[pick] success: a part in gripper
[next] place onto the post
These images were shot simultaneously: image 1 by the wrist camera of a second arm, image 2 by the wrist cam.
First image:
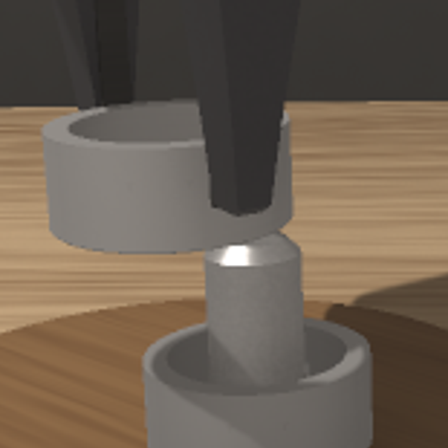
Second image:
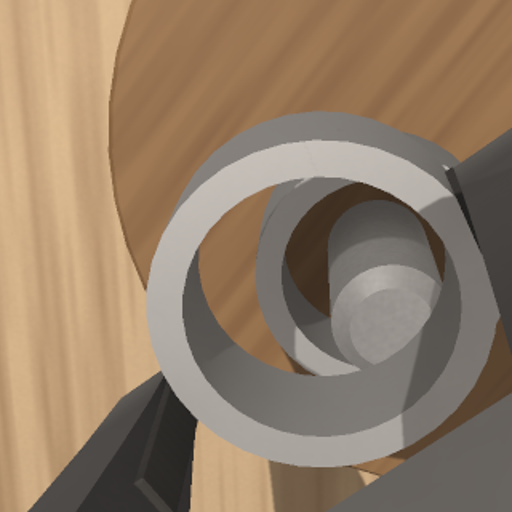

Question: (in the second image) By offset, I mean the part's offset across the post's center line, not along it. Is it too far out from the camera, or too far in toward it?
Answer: Too far in toward the camera, 10.2 mm.

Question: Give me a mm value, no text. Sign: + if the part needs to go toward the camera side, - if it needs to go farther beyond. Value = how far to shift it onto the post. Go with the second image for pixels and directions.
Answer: -10.2

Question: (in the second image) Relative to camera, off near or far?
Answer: Near

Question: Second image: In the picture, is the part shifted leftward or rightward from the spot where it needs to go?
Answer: It's shifted leftward.

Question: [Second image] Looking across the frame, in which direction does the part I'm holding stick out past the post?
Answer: To the left.

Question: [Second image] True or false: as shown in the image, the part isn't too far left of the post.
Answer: False
